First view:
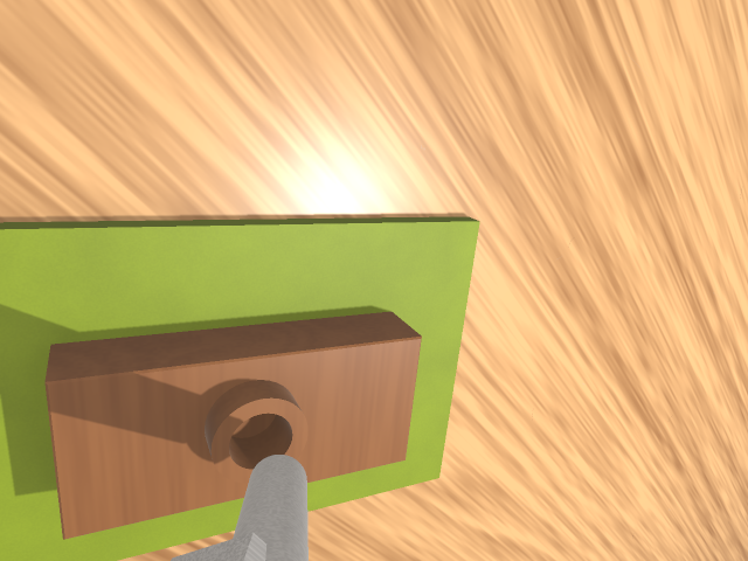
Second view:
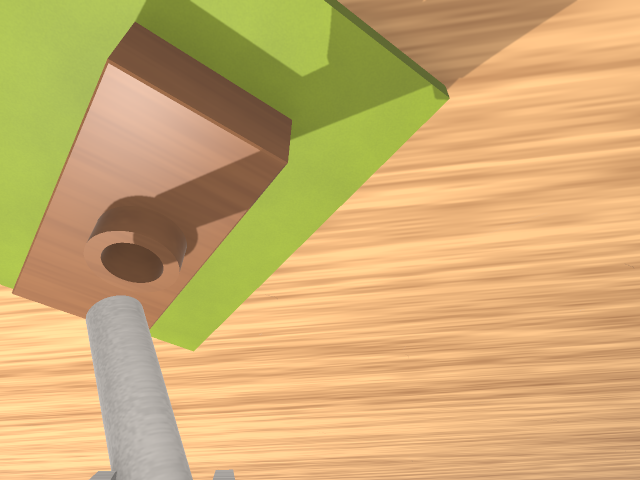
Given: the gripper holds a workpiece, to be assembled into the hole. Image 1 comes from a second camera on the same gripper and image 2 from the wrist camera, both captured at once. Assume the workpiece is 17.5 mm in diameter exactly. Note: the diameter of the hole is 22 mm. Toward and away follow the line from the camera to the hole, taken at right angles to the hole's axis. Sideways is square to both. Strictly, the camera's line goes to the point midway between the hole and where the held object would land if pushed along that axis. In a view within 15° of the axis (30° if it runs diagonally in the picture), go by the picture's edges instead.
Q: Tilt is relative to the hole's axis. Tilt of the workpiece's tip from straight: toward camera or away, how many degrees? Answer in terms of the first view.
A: Away, 26°

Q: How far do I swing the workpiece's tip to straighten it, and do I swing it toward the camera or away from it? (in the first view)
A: 26°, toward the camera

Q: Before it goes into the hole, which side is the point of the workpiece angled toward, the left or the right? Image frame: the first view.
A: It's angled toward the right.

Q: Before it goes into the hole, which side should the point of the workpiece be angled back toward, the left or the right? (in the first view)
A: It should be angled back toward the left.
